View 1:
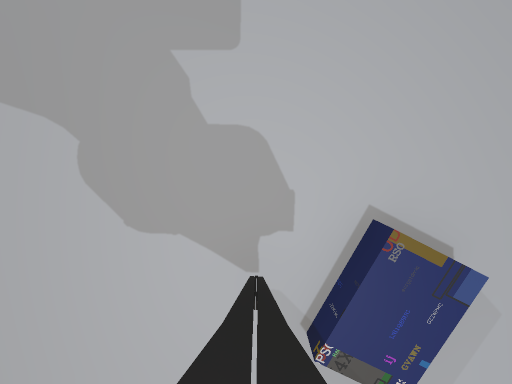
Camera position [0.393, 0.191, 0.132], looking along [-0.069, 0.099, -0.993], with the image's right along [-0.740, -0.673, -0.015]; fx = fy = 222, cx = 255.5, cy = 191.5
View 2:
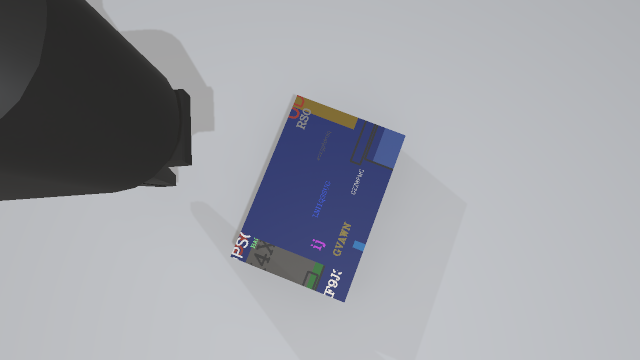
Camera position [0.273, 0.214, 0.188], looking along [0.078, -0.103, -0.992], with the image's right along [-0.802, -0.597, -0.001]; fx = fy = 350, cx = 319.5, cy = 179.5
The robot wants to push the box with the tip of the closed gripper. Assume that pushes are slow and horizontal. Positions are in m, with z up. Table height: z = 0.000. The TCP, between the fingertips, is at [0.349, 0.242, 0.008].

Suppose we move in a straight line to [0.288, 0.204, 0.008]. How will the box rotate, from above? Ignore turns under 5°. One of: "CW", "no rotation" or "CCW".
no rotation

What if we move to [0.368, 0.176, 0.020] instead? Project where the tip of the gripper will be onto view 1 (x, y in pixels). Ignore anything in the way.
[317, 175]
